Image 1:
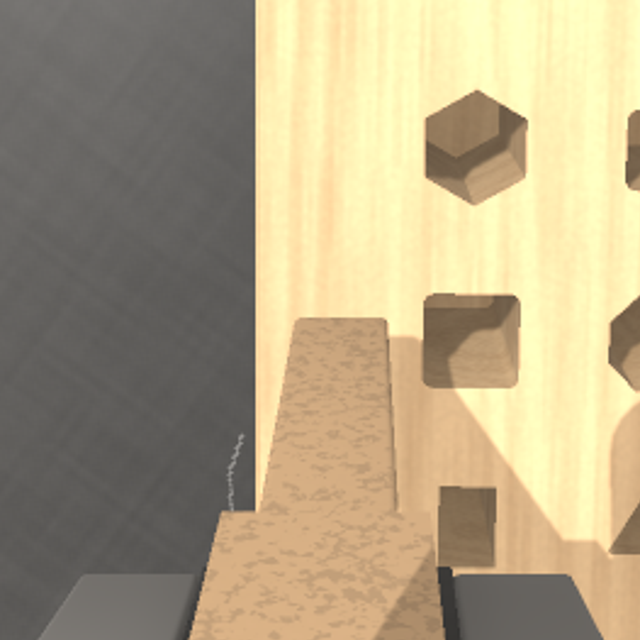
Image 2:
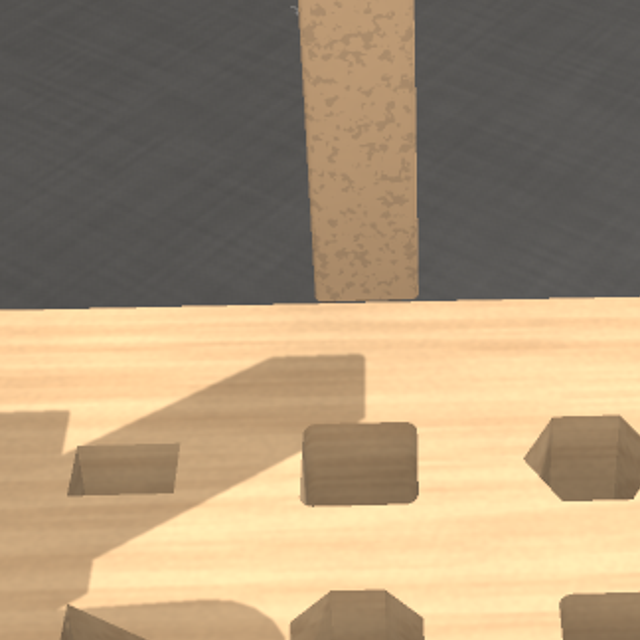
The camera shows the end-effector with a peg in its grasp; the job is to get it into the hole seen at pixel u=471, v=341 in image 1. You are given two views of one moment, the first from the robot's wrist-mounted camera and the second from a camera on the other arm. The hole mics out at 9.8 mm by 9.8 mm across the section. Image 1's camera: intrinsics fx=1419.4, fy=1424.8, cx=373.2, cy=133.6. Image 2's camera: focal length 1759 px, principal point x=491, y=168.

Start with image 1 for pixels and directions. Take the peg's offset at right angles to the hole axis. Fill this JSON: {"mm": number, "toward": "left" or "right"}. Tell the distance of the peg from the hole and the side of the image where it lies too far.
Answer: {"mm": 12.8, "toward": "left"}

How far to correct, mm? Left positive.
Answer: -12.8 mm

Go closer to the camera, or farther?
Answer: Farther.

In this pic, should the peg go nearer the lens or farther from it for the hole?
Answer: Farther
